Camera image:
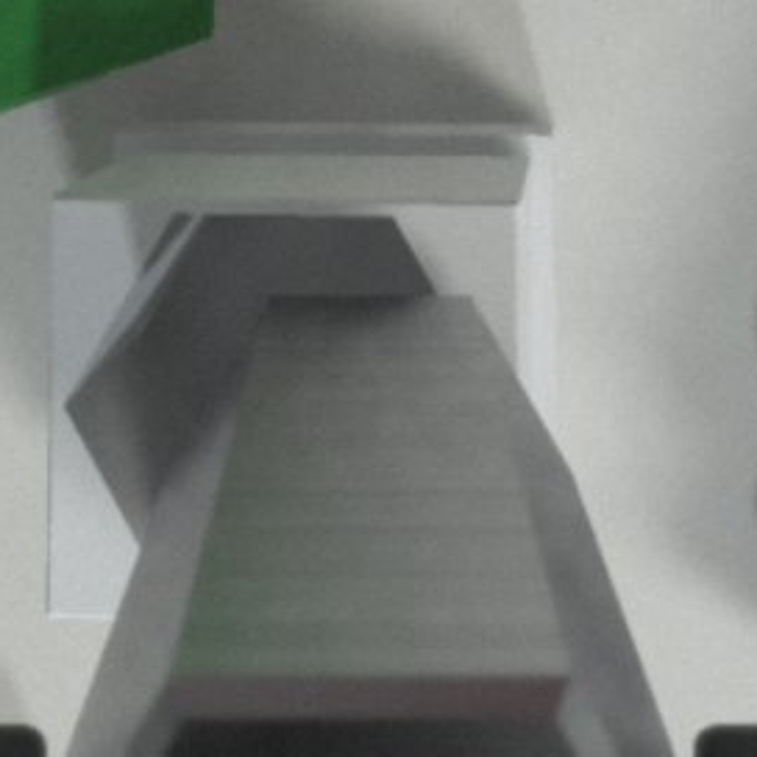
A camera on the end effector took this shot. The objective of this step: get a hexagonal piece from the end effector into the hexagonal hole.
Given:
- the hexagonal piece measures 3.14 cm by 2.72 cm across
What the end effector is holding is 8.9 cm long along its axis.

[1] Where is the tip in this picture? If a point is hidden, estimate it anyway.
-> (370, 469)
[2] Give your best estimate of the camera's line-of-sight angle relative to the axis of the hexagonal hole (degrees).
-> 14
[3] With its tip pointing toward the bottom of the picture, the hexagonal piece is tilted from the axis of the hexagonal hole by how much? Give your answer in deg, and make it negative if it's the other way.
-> 0
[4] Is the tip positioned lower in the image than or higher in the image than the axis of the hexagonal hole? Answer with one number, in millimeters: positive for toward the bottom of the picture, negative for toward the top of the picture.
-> +3.7
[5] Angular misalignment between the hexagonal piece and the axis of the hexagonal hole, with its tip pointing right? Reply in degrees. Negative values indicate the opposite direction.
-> -5
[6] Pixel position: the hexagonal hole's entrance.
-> (282, 410)
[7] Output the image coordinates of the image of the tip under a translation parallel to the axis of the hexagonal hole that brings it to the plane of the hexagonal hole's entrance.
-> (373, 460)
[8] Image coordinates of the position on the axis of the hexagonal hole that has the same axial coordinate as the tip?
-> (277, 418)
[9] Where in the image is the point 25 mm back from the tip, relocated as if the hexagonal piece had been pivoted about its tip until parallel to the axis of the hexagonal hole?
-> (334, 560)
